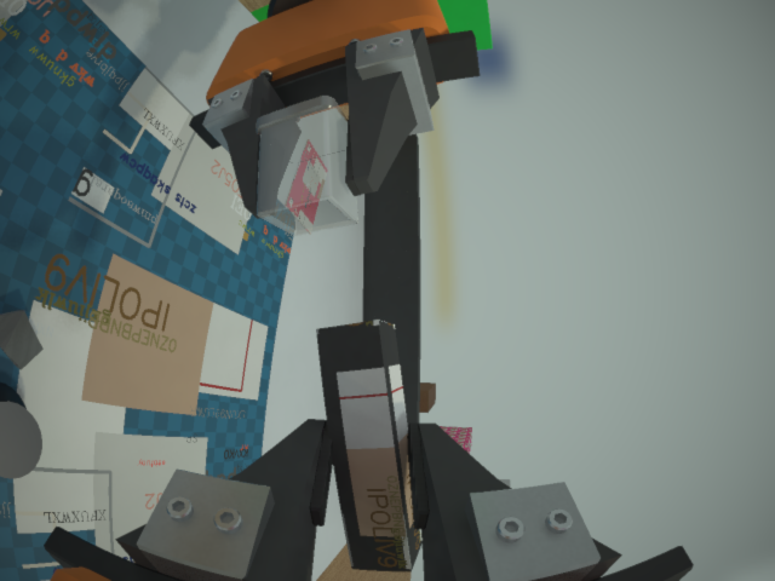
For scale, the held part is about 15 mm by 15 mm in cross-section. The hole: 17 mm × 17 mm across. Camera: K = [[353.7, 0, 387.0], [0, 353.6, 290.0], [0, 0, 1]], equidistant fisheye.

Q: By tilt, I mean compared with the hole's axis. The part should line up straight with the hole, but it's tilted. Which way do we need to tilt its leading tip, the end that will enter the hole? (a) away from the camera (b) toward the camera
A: b

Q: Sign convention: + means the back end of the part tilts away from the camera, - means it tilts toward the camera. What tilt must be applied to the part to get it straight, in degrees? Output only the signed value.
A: +3

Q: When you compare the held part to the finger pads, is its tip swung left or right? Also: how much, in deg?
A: left, 9°

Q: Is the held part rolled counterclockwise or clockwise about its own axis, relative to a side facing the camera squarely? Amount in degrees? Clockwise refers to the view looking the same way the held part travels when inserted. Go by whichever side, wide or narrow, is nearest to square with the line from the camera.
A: counterclockwise, 19°

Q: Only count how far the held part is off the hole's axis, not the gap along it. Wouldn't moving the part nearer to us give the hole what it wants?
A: No

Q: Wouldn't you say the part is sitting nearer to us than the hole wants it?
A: Yes

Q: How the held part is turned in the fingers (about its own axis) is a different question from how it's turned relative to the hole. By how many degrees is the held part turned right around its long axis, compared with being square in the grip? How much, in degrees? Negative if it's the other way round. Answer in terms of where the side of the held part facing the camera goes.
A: -17

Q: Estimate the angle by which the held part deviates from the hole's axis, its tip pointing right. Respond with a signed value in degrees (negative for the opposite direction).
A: -1

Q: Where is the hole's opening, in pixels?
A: [309, 219]

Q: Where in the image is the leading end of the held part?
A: [357, 326]

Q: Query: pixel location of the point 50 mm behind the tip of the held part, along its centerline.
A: [383, 520]

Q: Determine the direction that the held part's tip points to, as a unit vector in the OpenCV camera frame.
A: [-0.12, -0.97, 0.20]

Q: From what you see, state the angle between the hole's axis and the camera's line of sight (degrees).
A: 69°

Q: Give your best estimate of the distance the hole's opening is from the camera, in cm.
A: 9.7 cm

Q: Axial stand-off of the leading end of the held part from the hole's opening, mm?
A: 30.0 mm

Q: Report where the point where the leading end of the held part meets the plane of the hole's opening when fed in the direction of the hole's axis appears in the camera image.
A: [348, 210]

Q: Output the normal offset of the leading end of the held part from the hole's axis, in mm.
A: 11.4 mm
